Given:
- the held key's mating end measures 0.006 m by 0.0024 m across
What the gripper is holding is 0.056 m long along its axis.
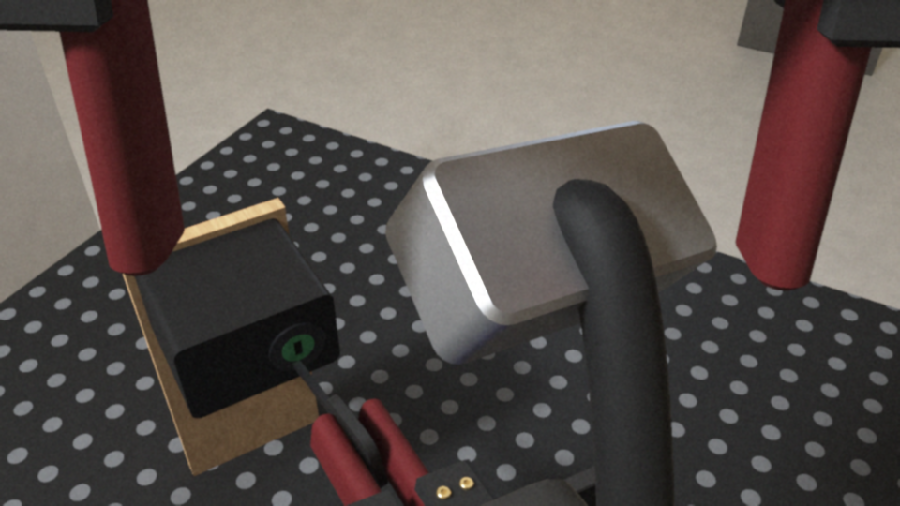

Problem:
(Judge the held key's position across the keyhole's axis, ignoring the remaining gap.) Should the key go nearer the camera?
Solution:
Yes

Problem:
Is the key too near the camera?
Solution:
No

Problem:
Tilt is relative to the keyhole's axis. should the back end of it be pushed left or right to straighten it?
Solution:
left

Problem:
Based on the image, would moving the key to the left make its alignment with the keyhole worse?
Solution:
Yes

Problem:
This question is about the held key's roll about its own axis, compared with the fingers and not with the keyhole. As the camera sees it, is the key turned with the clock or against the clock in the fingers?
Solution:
against

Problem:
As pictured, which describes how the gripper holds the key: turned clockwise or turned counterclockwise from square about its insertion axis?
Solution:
It's held turned counterclockwise from square.
